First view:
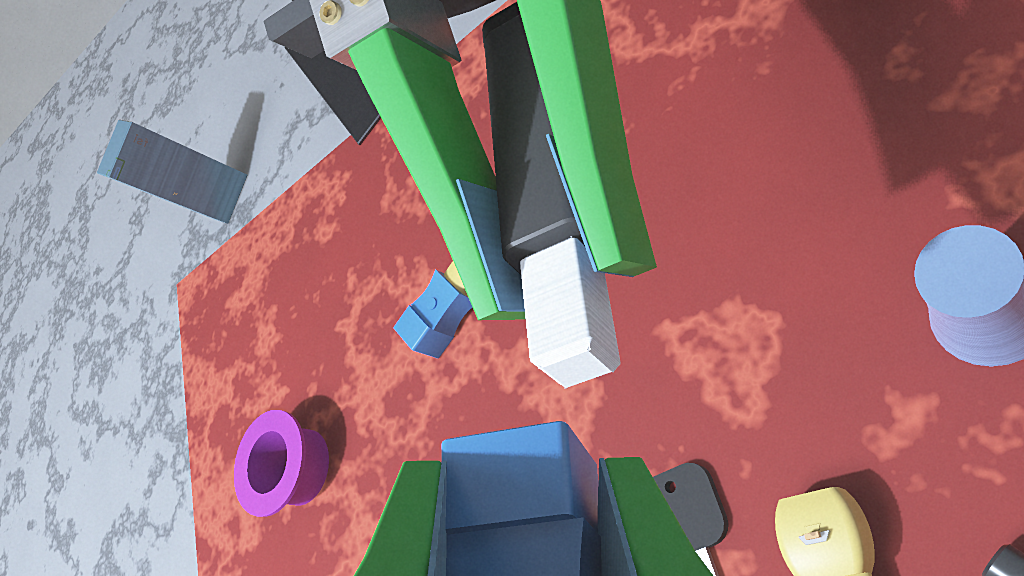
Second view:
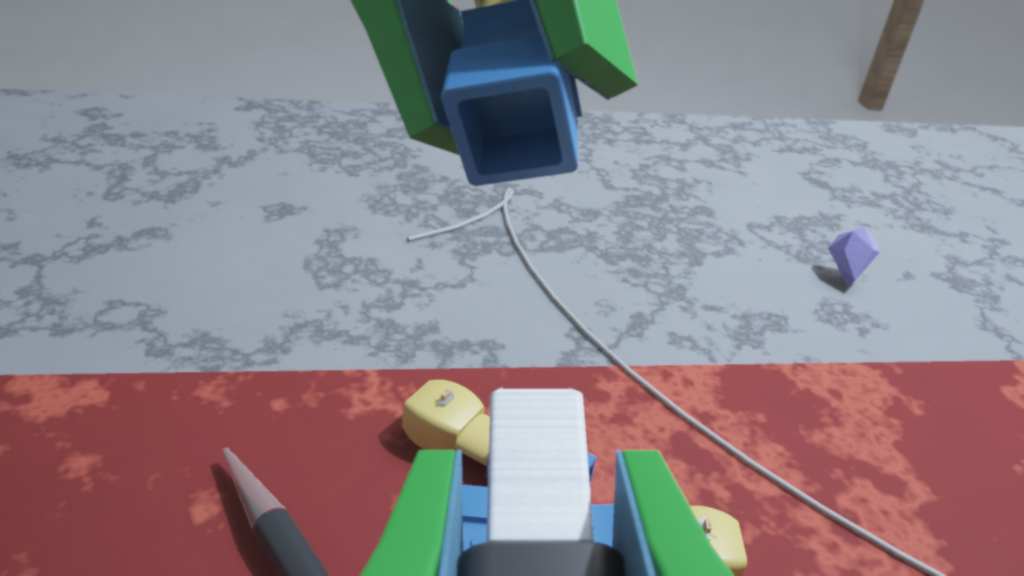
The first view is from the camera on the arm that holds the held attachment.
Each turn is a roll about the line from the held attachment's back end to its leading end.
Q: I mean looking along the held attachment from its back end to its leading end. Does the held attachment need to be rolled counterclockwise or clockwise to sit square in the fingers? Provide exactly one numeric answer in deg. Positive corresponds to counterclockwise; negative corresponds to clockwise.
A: -19.8

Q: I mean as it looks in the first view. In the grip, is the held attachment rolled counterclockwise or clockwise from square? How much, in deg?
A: 19.8 degrees counterclockwise

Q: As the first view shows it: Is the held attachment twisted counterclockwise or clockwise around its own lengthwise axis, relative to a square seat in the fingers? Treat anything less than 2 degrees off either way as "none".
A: counterclockwise
